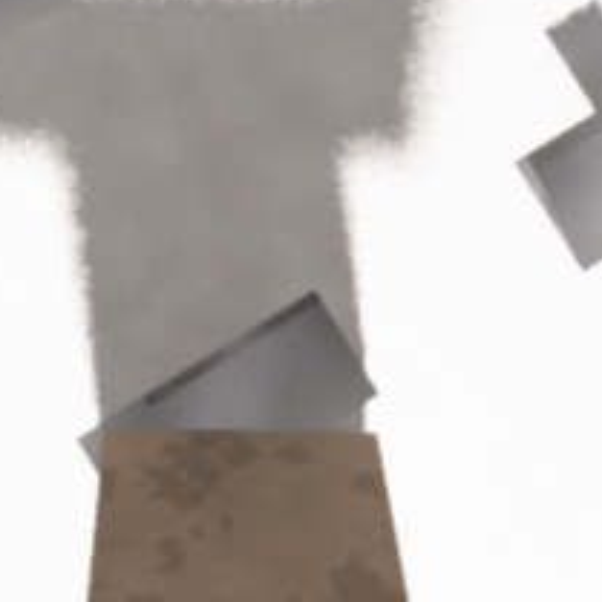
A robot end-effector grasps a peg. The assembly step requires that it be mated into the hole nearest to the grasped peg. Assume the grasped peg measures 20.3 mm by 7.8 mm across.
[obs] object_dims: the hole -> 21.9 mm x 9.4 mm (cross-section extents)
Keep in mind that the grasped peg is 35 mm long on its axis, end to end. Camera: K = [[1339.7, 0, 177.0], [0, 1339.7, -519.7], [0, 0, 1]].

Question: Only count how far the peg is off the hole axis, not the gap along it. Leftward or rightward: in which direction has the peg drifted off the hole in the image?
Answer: Rightward
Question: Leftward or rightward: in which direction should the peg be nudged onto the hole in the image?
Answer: Leftward
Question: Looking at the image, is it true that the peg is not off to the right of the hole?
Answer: No
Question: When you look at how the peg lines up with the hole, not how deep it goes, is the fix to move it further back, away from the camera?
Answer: No
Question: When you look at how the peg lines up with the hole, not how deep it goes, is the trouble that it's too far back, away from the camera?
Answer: Yes
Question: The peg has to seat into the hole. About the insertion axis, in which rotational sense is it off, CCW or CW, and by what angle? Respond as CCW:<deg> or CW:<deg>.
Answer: CW:33
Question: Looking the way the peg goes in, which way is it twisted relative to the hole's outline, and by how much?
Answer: Clockwise, 33°
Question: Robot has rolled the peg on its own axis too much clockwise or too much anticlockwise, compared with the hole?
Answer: clockwise
